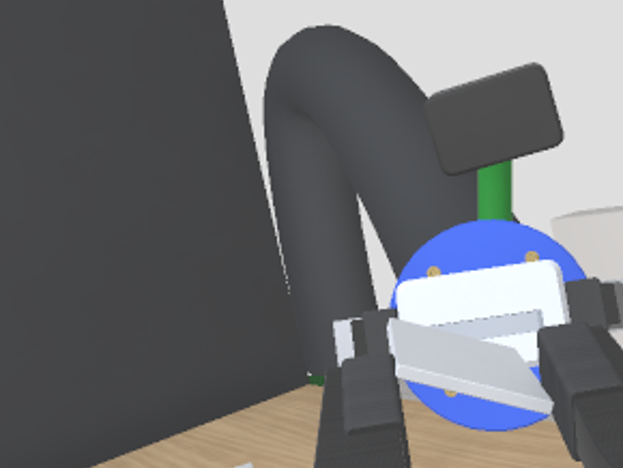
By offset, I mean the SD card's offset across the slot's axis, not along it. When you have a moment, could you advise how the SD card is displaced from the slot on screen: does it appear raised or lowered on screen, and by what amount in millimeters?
Lowered, 1.8 mm
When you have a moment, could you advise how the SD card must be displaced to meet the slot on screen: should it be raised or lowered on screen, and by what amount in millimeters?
Raised, 1.8 mm
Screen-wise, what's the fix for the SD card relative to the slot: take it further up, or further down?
Take it further up on the screen.
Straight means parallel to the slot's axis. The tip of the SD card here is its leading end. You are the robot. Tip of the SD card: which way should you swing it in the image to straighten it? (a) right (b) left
a
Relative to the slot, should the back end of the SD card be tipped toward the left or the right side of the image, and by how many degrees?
Toward the left side, 7.3 degrees
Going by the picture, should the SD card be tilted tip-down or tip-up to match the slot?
tip-down
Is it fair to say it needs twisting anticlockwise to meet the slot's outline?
Yes
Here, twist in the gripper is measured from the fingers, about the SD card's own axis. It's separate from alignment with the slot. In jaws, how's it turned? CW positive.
+23.1°
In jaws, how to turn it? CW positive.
-23.1°
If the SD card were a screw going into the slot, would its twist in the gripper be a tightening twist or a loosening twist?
It would be a tightening twist of 23.1 degrees.
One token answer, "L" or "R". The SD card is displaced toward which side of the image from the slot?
L
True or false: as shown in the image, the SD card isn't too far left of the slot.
False
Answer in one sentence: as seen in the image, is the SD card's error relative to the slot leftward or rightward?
Its error is leftward.
